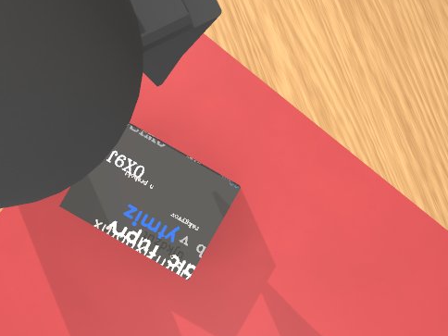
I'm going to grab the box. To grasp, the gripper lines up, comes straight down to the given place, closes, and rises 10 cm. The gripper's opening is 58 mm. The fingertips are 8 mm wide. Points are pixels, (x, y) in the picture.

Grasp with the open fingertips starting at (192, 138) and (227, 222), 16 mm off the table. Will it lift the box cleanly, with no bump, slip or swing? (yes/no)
no
